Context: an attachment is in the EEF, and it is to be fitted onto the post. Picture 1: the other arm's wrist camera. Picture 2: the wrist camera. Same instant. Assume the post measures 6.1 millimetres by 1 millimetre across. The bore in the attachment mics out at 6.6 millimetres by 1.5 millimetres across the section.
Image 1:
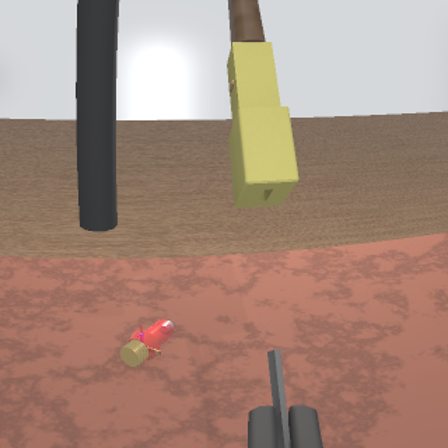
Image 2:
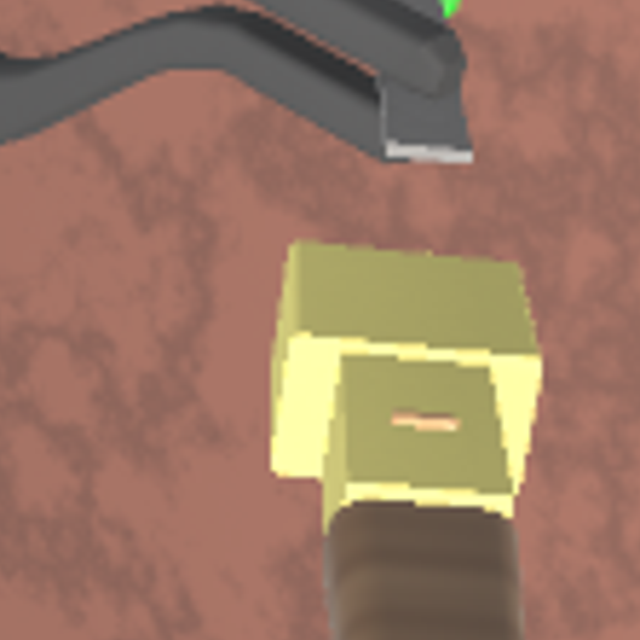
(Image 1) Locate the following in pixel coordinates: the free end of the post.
[273, 350]
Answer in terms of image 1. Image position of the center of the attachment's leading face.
[265, 195]
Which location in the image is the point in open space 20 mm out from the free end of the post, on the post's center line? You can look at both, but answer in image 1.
[261, 236]
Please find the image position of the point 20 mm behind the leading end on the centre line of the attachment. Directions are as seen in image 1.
[253, 92]
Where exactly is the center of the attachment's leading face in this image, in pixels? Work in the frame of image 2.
[395, 316]
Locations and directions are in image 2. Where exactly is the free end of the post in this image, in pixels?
[429, 153]
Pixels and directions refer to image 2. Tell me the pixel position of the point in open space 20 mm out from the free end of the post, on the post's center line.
[447, 267]
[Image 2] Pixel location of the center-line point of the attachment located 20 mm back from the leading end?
[411, 472]
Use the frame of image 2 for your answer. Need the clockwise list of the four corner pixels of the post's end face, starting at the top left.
[387, 142], [473, 151], [471, 164], [385, 155]
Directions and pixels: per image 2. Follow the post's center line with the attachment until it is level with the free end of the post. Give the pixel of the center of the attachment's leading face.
[379, 159]
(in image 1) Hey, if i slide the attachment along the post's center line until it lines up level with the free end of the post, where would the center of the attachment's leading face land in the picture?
[282, 348]
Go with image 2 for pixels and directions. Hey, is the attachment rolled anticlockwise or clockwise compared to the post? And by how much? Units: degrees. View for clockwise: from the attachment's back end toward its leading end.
0 degrees
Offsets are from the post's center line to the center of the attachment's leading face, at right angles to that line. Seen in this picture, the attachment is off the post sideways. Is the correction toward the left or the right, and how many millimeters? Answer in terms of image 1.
Toward the left, 1.5 mm
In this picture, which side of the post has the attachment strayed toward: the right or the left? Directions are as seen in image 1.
It has strayed toward the right.
